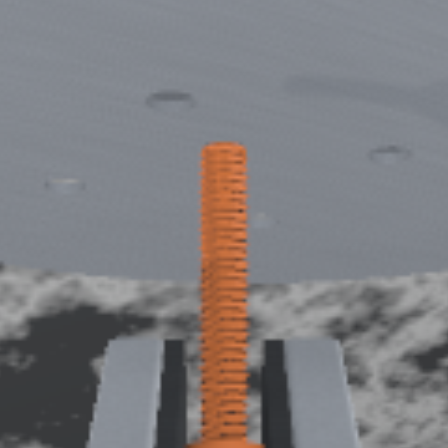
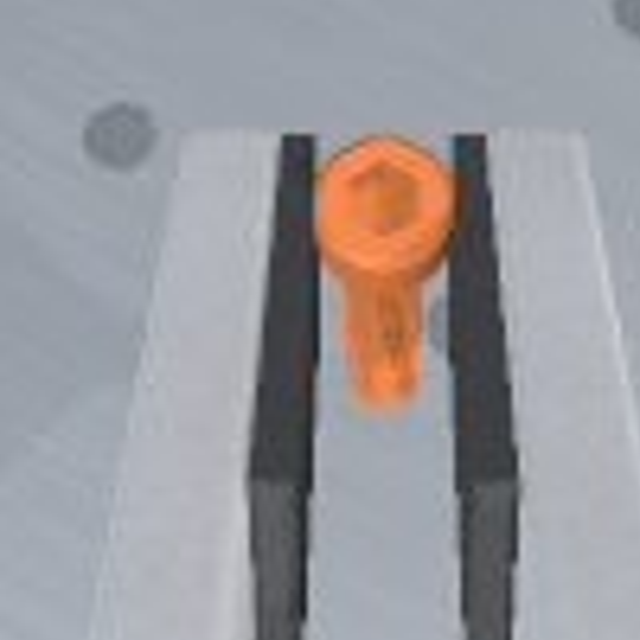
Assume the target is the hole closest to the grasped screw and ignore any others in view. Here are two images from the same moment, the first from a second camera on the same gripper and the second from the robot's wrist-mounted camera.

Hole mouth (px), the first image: [170, 102]
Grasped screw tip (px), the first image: [223, 150]
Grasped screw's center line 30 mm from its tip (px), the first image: [223, 386]
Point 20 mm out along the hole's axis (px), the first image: [168, 242]
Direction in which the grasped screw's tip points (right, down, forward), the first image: [0.00, -0.98, 0.22]
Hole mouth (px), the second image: [462, 326]
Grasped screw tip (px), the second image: [384, 378]
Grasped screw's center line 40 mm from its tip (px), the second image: [384, 212]
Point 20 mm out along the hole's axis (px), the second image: [472, 254]
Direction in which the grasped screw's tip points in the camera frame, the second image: [0.00, 0.39, 0.92]
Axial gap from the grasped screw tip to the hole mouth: 10.2 mm
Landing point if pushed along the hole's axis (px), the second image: [384, 408]
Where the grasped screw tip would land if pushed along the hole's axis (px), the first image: [223, 77]

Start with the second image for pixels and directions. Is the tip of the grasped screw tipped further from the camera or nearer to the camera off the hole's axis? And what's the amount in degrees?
0.0 deg

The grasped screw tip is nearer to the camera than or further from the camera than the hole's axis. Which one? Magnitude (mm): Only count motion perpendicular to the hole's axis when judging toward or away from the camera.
Nearer, 8.3 mm

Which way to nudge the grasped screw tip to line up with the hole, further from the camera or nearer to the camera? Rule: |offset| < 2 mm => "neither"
Further

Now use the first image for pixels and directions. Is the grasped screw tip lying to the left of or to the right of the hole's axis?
Right

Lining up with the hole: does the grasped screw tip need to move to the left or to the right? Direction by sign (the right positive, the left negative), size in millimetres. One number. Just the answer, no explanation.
-7.0

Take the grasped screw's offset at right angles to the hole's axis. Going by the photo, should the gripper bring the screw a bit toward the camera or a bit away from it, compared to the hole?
A bit away from the camera, 7.9 mm.

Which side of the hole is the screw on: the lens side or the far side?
the lens side
